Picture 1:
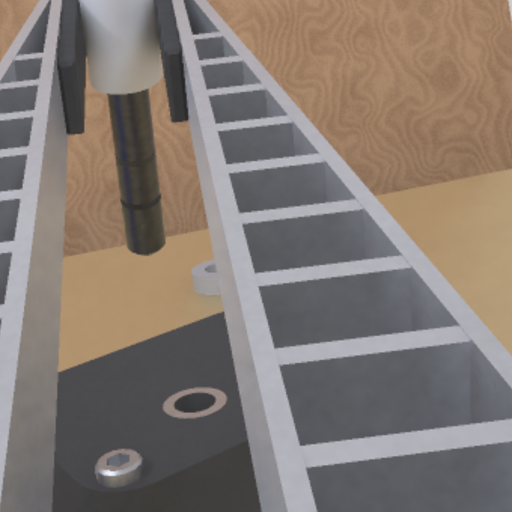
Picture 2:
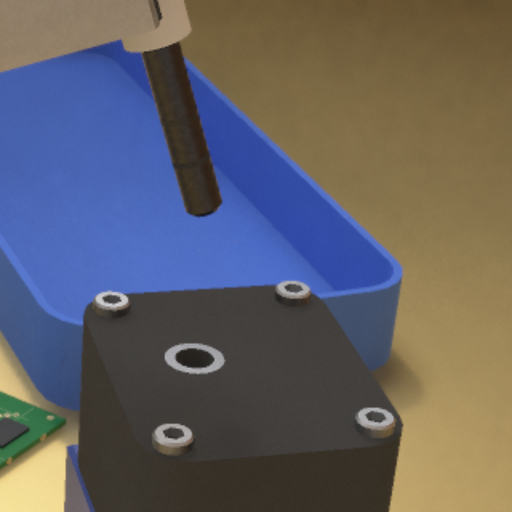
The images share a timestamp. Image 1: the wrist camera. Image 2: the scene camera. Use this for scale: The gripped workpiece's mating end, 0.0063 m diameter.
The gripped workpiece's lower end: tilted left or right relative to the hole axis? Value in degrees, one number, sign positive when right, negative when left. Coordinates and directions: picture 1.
-1.4
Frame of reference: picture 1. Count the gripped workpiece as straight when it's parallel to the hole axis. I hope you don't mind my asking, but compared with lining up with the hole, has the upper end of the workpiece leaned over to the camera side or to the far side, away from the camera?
Camera side
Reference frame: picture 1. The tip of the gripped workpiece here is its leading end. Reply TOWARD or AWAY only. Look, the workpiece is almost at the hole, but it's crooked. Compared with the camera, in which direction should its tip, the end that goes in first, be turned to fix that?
TOWARD
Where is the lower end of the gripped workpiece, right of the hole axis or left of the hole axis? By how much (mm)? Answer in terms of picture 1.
4 mm left
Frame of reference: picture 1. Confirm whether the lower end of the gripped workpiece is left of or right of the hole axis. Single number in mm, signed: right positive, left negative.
-4
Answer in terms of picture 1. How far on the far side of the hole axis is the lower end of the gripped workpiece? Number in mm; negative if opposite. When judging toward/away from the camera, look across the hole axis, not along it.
-1
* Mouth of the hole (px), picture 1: (194, 402)
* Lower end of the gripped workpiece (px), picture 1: (146, 247)
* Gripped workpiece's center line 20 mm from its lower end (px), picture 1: (133, 136)
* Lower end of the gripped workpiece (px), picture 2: (205, 211)
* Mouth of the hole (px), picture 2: (194, 358)
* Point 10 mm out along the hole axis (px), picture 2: (198, 307)
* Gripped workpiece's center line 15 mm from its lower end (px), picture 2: (182, 127)
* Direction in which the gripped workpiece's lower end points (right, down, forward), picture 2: [0.26, 0.83, 0.50]
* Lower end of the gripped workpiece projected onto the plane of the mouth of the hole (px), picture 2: (194, 346)
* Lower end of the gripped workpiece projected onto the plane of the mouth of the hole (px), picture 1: (170, 409)
